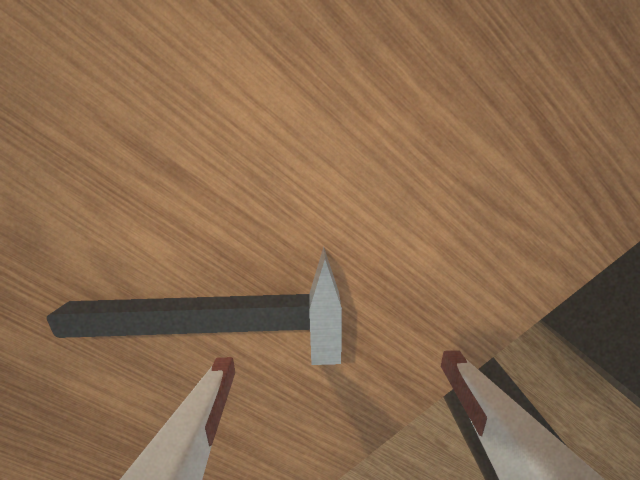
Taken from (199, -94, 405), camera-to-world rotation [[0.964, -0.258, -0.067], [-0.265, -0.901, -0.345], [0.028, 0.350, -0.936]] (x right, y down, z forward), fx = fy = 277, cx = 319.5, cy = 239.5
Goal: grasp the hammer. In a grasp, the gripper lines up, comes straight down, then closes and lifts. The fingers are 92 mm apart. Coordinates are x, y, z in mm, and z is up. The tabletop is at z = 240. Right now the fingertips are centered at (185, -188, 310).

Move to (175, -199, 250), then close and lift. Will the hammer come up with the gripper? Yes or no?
No
